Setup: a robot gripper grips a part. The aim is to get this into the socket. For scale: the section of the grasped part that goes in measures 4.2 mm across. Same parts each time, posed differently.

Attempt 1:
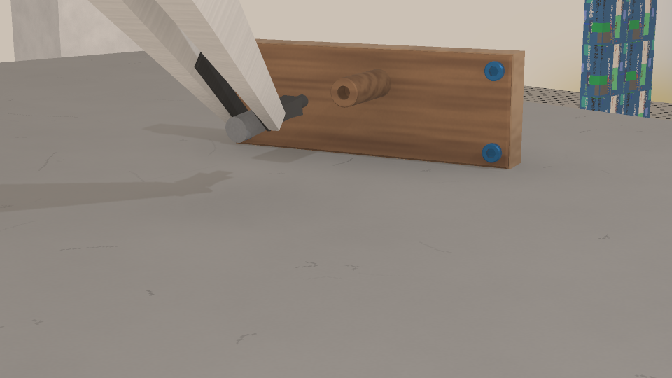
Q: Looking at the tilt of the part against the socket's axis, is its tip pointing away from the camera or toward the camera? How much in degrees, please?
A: toward, 8 degrees
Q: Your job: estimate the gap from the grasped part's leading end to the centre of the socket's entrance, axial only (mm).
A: 22 mm

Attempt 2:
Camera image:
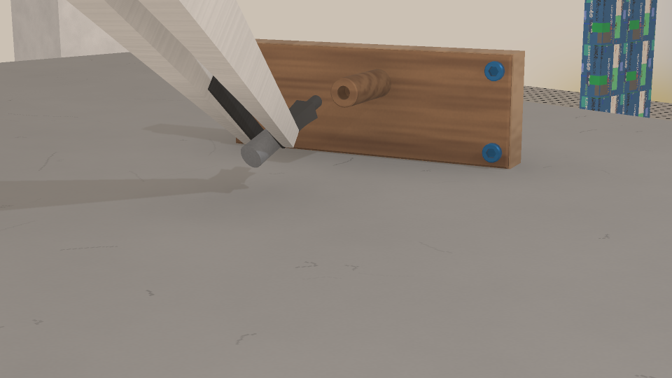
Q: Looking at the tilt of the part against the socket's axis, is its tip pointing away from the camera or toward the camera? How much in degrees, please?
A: toward, 18 degrees
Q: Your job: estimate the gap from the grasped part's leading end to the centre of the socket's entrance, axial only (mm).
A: 14 mm

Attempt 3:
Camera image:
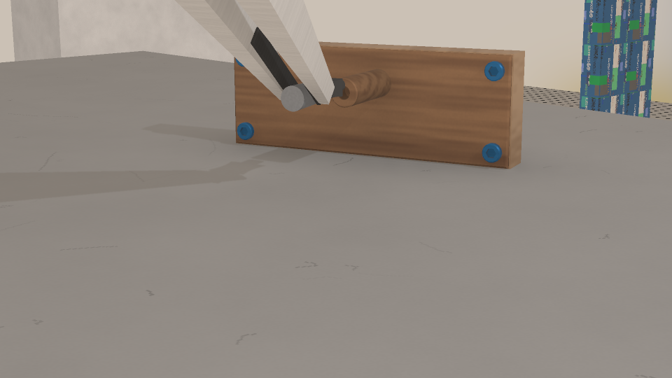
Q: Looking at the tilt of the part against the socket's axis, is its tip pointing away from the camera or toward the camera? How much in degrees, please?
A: away, 2 degrees
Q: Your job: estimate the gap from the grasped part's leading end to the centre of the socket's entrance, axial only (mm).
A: 2 mm

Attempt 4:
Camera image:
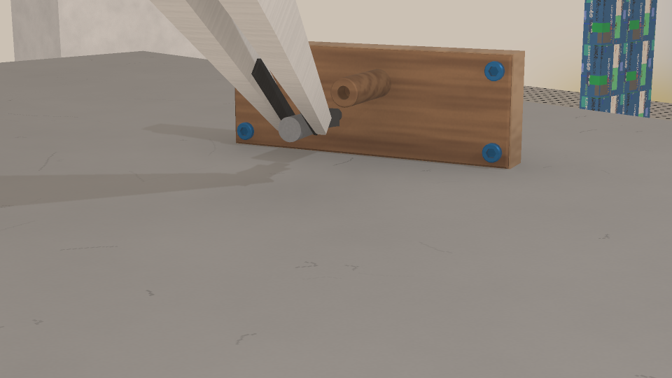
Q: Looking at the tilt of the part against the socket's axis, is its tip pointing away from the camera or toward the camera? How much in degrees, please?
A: away, 2 degrees
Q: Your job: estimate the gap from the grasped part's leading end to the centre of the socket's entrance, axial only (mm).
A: 0 mm

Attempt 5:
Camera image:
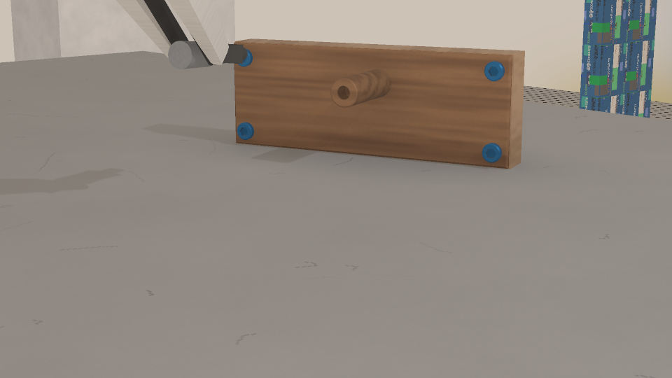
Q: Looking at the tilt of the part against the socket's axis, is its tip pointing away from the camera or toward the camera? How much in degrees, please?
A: away, 3 degrees
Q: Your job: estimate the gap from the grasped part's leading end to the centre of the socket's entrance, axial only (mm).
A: 37 mm

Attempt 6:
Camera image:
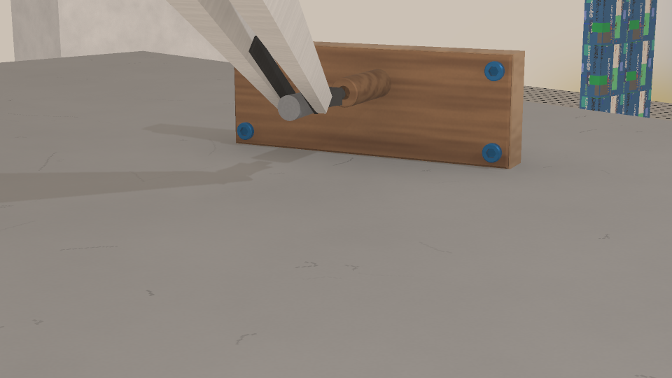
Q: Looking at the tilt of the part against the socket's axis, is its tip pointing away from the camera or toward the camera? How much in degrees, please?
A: 0 degrees
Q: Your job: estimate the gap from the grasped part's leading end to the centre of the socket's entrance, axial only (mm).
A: 2 mm

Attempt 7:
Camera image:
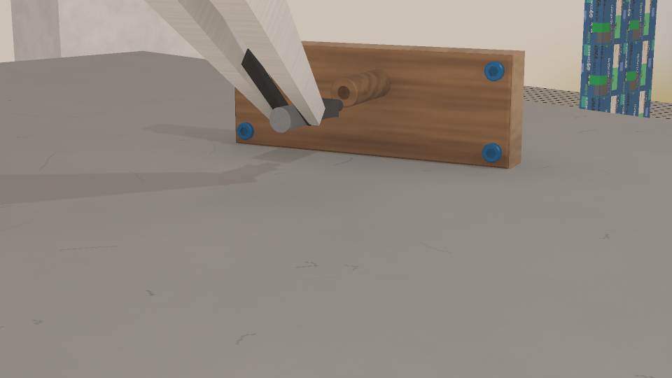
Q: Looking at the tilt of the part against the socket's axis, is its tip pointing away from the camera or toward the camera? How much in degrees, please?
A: toward, 4 degrees
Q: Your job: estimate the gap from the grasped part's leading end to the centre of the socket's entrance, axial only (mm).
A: 3 mm

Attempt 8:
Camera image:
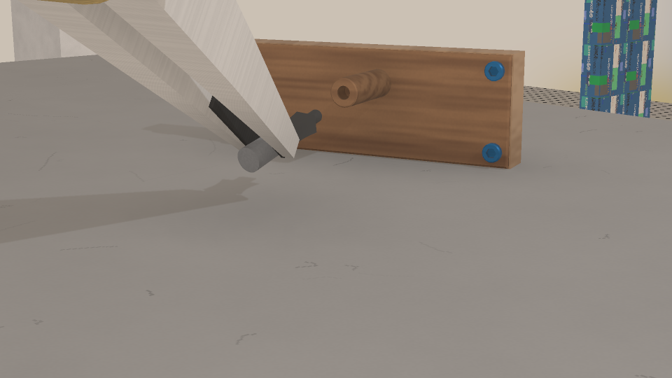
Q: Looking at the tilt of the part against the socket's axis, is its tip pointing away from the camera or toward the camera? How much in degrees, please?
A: toward, 12 degrees
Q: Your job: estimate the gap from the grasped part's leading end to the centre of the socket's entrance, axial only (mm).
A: 26 mm
